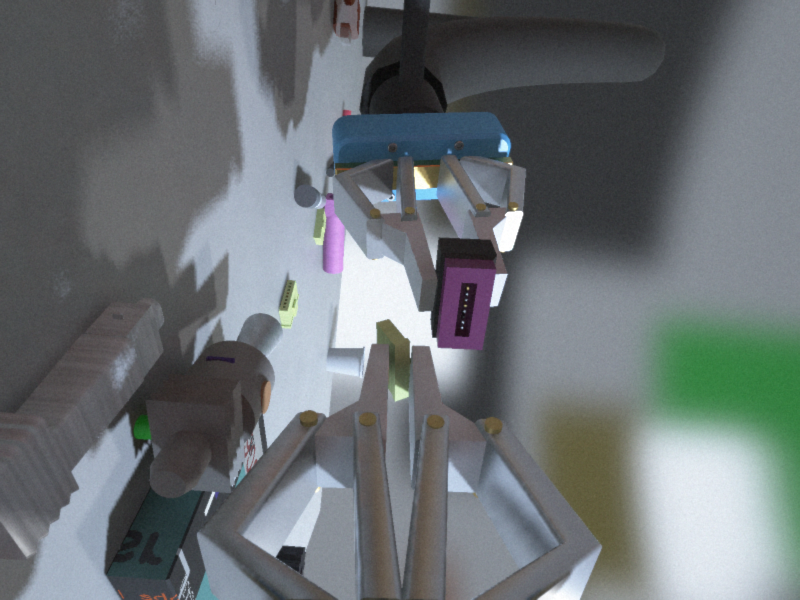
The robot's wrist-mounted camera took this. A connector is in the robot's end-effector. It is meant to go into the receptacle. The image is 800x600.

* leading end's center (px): (382, 346)
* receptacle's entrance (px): (465, 310)
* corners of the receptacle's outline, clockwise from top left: (461, 282), (477, 283), (469, 337), (454, 336)
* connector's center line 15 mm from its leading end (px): (401, 371)
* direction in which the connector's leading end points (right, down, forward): [-0.45, -0.48, 0.76]
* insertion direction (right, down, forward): [0.00, -0.52, 0.86]
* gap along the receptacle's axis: 12 mm
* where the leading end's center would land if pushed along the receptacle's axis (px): (383, 327)
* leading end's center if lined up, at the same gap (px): (469, 328)
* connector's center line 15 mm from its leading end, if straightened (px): (381, 373)
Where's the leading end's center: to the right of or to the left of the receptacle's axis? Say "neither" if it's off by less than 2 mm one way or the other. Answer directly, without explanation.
left
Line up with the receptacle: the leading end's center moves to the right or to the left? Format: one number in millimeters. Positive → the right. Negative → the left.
31
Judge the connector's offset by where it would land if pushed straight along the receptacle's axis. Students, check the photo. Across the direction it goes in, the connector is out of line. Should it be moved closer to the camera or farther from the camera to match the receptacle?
Closer
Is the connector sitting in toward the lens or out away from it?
out
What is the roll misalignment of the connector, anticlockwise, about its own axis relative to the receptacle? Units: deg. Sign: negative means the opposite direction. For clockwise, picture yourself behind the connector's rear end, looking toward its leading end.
3
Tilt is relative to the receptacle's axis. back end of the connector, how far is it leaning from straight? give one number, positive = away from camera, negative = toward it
+4°
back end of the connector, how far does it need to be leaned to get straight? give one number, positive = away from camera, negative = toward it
-4°
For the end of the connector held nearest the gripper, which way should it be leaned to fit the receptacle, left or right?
left
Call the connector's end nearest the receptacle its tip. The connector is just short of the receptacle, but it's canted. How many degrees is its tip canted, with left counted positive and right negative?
+26°
